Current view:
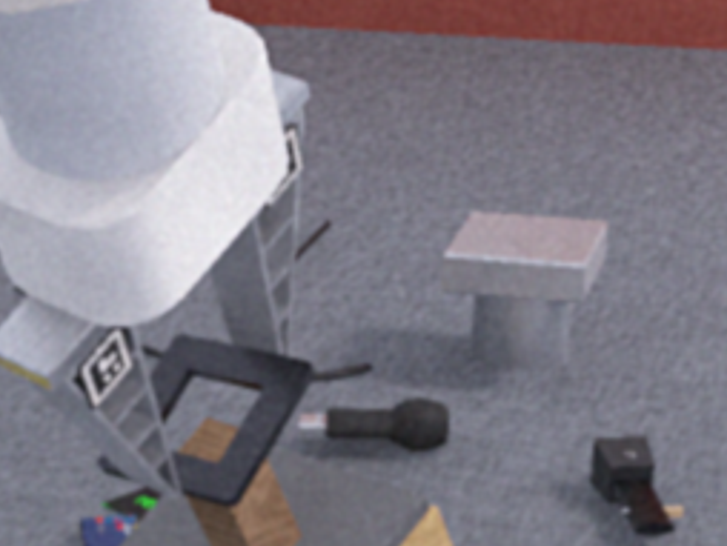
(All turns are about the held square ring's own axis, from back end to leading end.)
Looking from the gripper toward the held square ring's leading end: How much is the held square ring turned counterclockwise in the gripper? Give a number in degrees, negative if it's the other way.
+5
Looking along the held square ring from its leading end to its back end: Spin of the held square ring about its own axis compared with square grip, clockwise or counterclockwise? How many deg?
clockwise, 5°
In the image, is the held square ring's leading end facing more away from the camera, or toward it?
away
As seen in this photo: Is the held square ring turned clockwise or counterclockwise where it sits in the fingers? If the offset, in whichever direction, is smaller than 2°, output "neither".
counterclockwise
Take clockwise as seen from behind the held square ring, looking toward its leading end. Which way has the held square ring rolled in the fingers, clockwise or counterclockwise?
counterclockwise
